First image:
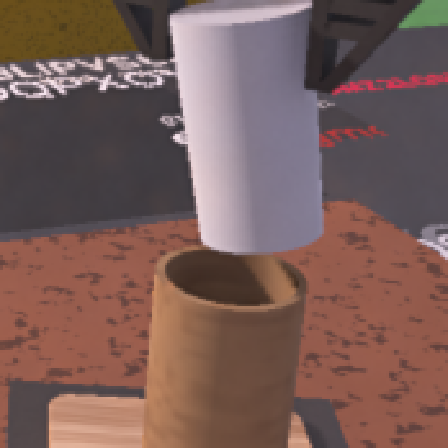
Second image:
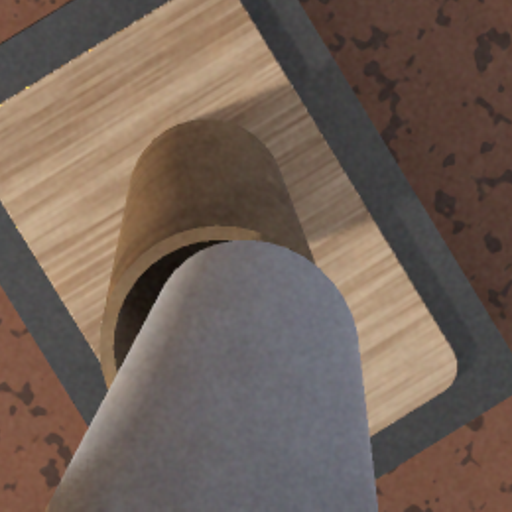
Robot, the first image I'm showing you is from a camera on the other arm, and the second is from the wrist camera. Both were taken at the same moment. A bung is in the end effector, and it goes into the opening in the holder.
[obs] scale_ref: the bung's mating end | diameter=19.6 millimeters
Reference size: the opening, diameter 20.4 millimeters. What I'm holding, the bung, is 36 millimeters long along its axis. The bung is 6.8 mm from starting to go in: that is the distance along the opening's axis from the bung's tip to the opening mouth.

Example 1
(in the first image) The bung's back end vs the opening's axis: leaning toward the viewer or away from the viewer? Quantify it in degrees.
3 deg away

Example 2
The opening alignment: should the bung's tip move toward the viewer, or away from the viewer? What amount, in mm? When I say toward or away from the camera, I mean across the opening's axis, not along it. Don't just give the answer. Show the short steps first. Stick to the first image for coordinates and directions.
The first image: tip at [261, 232], opening at [230, 275]
The second image: tip at [253, 343], opening at [218, 344]
Let g be the gap along the axis, d the offset away from the first image's camera, and s the offset to the right in the first image
s ≈ 3.9 mm
In the first image it looks 7.3 mm out along the axis: 0.9 g + 0.43 d = 7.3
In the second image it looks 0.2 mm out along the axis: 0.49 g - 0.84 d - 0.24 s = 0.2
Solving: g = 6.8 mm, d = 2.6 mm
Answer: 2.6 mm toward

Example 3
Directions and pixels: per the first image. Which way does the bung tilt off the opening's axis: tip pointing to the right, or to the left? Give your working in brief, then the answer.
Tip at [261, 232]
30 mm back along its center line: [243, 46]
If it were straight, that would be at [281, 49]
The difference has a component of 38.0 px to the left
At about 6.95 px/mm, that's 38.0 / 6.95 = 5.5 mm
Its back end leans asin(5.5 / 30) = 11° that way, so its tip points to the right
Answer: Right
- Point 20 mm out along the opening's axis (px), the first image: [242, 157]
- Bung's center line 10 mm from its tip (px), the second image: [239, 416]
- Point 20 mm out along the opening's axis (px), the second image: [231, 499]
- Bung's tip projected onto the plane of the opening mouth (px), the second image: [246, 304]
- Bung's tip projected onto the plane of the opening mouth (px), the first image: [257, 272]
